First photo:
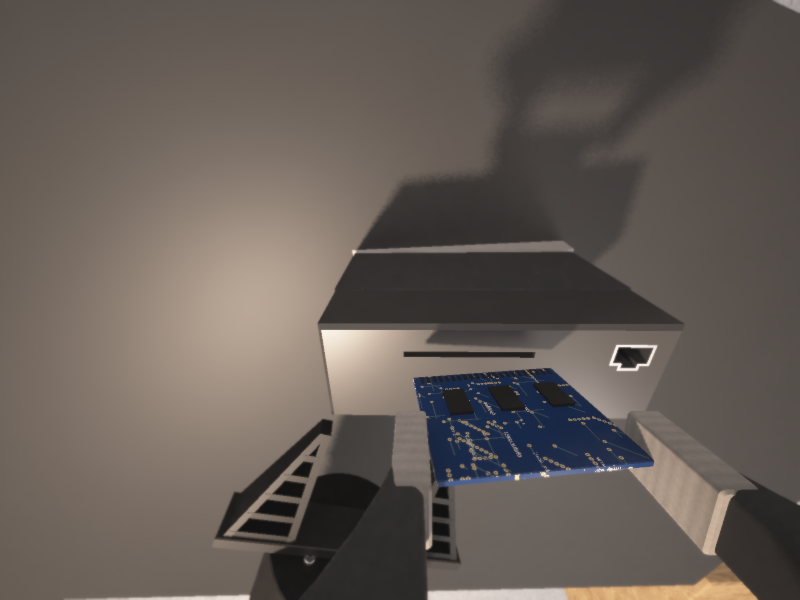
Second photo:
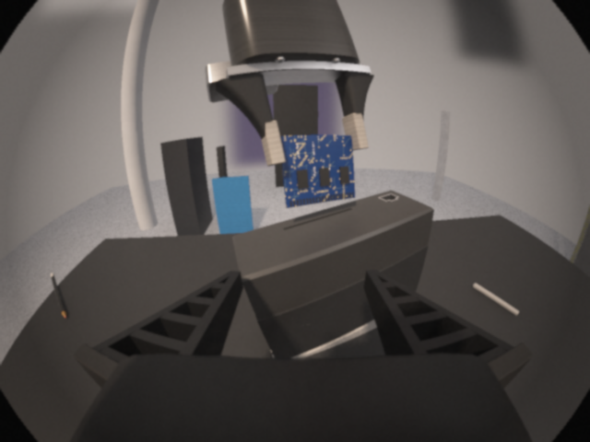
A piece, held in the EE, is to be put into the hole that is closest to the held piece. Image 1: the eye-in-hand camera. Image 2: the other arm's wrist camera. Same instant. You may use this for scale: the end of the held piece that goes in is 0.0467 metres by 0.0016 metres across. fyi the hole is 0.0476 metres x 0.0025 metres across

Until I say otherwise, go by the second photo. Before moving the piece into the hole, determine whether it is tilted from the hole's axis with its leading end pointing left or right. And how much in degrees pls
2 deg left
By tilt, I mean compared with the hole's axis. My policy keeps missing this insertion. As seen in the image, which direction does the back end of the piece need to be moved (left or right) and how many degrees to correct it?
Left, 2 degrees
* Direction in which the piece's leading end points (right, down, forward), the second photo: [0.09, 0.96, 0.26]
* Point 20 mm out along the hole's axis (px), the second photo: [316, 187]
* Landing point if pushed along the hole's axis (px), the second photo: [324, 217]
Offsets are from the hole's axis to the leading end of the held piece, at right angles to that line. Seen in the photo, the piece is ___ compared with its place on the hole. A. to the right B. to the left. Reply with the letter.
A
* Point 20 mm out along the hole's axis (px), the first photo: [479, 394]
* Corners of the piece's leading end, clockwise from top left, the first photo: [414, 377], [549, 367], [548, 371], [414, 381]
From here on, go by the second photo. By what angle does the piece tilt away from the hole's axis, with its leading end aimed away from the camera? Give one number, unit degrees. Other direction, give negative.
-12
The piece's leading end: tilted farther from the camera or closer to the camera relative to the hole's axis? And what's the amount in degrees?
12 deg closer
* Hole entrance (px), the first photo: [468, 354]
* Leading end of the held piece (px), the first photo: [482, 374]
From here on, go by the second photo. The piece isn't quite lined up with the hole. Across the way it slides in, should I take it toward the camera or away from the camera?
toward
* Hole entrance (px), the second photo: [319, 218]
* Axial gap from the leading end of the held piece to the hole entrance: 10.2 mm
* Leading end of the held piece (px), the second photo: [323, 202]
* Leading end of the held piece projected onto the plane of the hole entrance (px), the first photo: [476, 355]
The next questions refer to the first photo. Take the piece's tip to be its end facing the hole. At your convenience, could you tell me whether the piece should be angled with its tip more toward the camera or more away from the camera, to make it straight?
Toward
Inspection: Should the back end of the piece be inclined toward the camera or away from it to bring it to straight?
The back end should be inclined 7° away from the camera.
